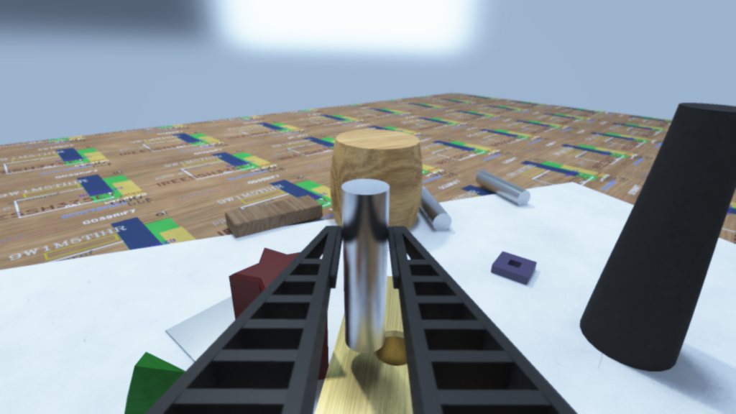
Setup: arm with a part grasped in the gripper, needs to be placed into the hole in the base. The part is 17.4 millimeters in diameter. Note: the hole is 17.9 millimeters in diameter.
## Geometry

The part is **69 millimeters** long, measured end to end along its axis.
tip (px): (365, 338)
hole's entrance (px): (395, 347)
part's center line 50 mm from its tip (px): (365, 234)
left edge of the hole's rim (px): (375, 345)
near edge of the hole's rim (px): (394, 362)
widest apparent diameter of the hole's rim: 39 px
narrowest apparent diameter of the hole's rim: 29 px
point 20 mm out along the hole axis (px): (397, 312)
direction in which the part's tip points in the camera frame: [-0.01, 0.92, 0.38]
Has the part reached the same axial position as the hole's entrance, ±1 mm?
no
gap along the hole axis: 10 mm
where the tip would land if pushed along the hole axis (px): (364, 356)
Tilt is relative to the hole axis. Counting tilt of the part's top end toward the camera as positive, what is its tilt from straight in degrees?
-2°
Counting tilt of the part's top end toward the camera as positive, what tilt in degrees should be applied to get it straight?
2°
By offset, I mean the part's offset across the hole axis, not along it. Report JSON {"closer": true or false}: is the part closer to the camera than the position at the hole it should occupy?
{"closer": true}
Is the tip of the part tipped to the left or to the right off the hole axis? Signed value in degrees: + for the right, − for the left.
1
